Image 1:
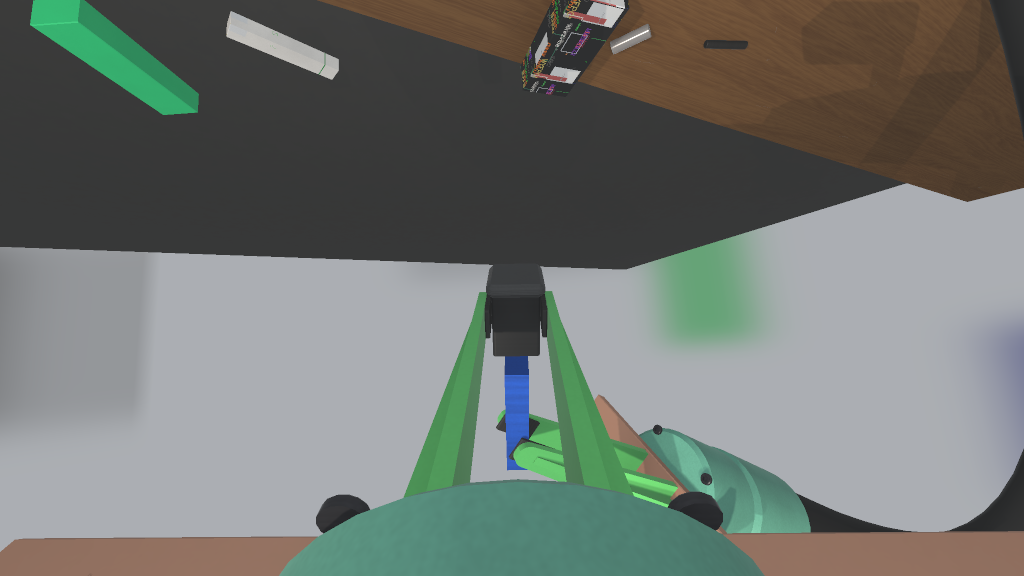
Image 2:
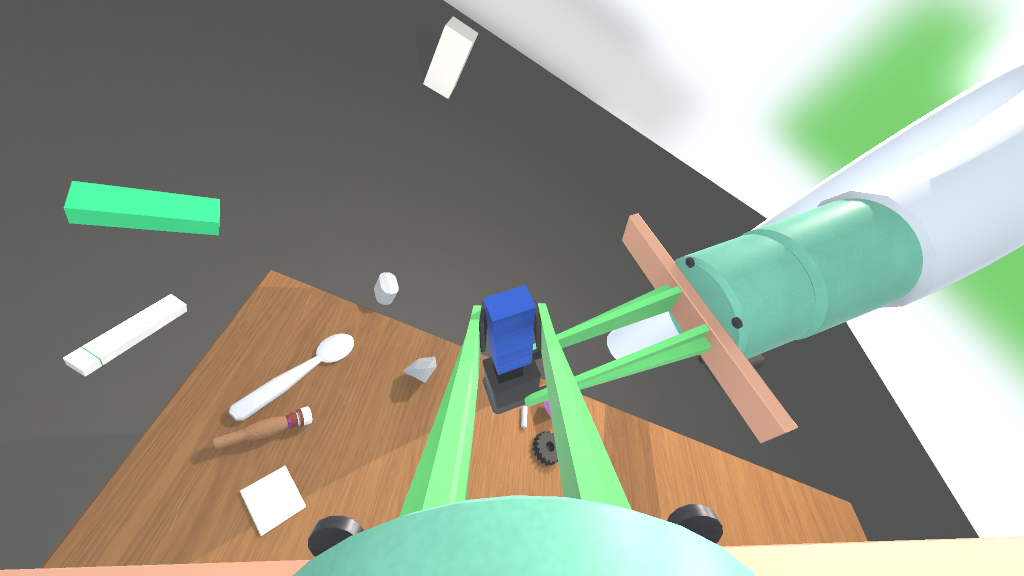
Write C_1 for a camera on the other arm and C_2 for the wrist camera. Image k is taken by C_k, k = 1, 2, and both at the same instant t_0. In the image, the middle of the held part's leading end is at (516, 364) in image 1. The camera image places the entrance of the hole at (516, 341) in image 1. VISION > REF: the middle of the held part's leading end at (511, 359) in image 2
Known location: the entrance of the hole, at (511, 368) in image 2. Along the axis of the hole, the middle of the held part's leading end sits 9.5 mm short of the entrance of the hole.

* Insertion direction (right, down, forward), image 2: [0.01, 0.55, 0.84]
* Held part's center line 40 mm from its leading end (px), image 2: (509, 308)
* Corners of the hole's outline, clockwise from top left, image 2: (491, 364), (523, 353), (531, 372), (499, 384)

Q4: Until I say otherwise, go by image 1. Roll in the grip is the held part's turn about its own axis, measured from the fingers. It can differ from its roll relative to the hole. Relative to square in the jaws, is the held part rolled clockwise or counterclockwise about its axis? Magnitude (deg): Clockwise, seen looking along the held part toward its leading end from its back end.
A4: Counterclockwise, 19°
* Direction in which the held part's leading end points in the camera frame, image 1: [-0.02, -0.93, -0.36]
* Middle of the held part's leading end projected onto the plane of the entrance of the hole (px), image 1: (516, 341)
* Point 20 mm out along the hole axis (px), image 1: (516, 388)

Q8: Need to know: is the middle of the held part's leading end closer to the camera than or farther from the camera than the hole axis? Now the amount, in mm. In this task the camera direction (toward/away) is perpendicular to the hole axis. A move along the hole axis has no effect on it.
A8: 0 mm

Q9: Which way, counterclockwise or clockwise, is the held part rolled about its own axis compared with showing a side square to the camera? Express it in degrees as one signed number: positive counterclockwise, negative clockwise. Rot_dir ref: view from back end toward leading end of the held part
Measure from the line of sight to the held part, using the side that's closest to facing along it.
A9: 0
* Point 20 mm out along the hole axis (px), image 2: (510, 348)
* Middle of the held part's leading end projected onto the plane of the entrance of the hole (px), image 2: (511, 368)
